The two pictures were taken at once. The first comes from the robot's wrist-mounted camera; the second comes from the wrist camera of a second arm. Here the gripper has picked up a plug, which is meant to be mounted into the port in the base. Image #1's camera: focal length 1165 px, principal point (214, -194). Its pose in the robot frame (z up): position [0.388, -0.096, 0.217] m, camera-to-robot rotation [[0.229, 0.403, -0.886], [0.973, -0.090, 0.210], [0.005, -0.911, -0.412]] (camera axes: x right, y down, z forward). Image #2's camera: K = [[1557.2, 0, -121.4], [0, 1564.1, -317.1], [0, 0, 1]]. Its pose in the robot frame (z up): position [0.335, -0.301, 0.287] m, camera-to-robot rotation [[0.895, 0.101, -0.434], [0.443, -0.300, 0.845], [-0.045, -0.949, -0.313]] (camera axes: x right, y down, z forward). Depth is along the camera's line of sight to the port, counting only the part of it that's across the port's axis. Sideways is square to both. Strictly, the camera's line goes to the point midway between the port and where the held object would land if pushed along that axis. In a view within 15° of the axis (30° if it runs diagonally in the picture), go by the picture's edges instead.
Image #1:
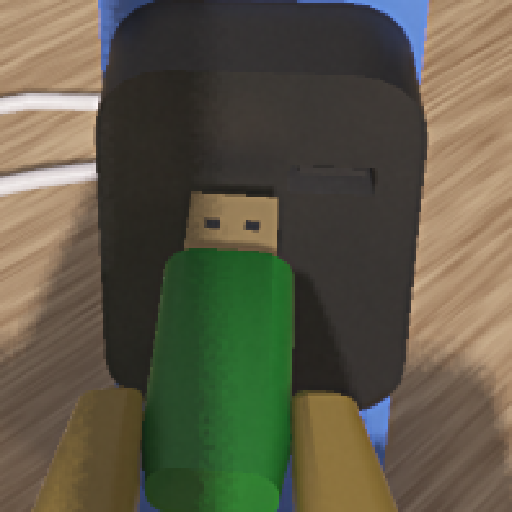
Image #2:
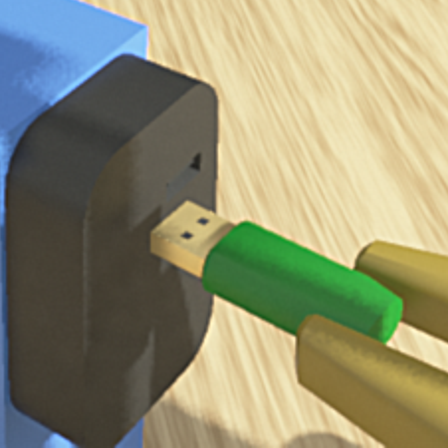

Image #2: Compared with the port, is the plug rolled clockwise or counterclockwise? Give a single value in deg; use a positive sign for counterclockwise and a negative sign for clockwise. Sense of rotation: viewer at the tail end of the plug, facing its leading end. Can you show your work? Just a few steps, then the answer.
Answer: Across its leading end, its midline runs from (168, 236) to (168, 215)
Matched to the port, that would run from (168, 236) to (168, 215)
So it's rolled about 0°
Answer: 0

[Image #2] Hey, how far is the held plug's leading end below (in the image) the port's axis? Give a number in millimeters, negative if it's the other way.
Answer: 9.4

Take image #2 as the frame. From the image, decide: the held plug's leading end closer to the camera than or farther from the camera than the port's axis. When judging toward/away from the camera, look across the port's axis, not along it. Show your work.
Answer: Image #2: leading end at (168, 225), port at (184, 176)
Image #1: leading end at (234, 206), port at (332, 180)
Let g be the gap along the axis, d the offset away from image #2's camera, and s the offset downward in image #2
s ≈ 9.4 mm
In image #2 it looks 0.4 mm out along the axis: 0.91 g + 0.42 d - 0.01 s = 0.4
In image #1 it looks -13.7 mm across the axis (right is positive): 0.69 d - 0.73 s = -13.7
Solving: g = 5.1 mm, d = -9.9 mm
Answer: closer

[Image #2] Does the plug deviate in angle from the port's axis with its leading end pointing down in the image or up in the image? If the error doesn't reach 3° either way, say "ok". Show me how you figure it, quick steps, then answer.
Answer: Leading end at (168, 225)
30 mm back along its center line: (316, 299)
If it were straight, that would be at (319, 296)
The difference has a component of 3.9 px down in the image
At about 6.04 px/mm, that's 3.9 / 6.04 = 0.6 mm
Its tail end leans asin(0.6 / 30) = 1° that way, so its leading end points up in the image
Answer: ok
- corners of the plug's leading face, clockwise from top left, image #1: (191, 191), (278, 196), (277, 221), (191, 216)
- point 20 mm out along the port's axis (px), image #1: (340, 292)
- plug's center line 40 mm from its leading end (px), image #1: (213, 476)
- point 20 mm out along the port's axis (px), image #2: (278, 218)
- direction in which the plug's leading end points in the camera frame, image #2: [-0.72, -0.19, 0.67]
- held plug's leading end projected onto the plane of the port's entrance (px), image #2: (144, 214)
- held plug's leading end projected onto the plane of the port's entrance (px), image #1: (235, 180)

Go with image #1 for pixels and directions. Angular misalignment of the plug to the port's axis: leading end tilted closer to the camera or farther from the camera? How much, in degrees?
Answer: 0°
